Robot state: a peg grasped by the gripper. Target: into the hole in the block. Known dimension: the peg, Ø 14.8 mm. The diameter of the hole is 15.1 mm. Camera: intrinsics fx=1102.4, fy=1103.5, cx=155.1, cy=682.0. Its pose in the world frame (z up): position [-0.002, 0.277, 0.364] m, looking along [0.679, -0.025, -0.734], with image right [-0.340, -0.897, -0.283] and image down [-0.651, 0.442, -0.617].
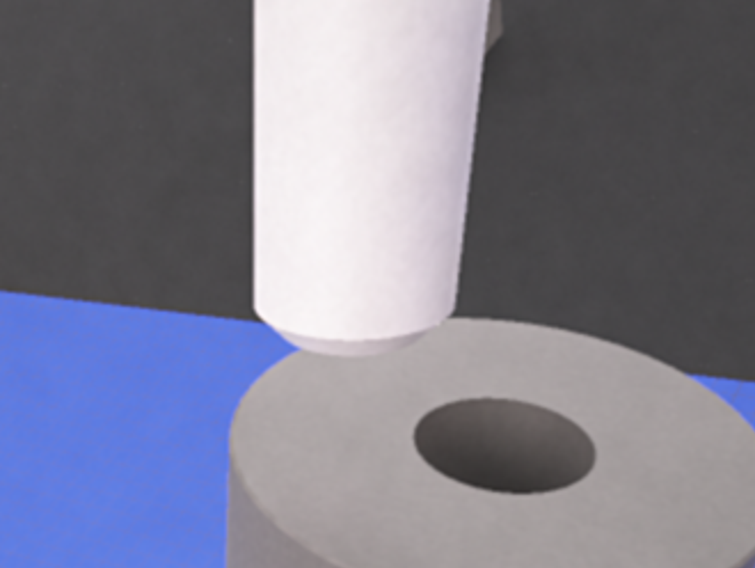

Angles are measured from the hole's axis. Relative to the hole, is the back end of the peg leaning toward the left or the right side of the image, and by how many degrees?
Toward the left side, 3.5 degrees

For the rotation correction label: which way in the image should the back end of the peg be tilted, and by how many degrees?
Right, 3.5°

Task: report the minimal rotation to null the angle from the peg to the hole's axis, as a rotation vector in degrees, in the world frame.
[0, -6, -2]

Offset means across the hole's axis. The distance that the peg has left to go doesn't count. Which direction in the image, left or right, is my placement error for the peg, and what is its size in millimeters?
Left, 13.3 mm

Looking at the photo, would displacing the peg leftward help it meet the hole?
No

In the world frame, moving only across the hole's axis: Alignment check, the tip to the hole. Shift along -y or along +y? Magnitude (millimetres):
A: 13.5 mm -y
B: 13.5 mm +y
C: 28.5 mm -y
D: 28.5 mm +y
A

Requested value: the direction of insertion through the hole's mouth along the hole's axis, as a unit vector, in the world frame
[0.00, 0.28, -0.96]

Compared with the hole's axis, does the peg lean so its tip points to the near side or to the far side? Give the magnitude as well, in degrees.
Near side, 4.9°

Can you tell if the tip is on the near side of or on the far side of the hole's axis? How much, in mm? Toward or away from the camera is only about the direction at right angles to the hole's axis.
Near side, 5.5 mm

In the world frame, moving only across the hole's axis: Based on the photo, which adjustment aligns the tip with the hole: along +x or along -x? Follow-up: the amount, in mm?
-x, 3.1 mm

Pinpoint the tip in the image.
(352, 328)

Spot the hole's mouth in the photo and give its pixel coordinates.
(503, 443)

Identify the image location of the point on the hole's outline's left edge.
(413, 432)

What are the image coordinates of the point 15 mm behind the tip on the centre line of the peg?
(364, 111)

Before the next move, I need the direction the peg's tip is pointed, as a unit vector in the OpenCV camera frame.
[0.06, 0.78, 0.62]

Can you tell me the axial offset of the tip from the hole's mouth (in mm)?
11.6 mm

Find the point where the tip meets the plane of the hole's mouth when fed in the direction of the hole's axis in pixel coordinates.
(337, 458)
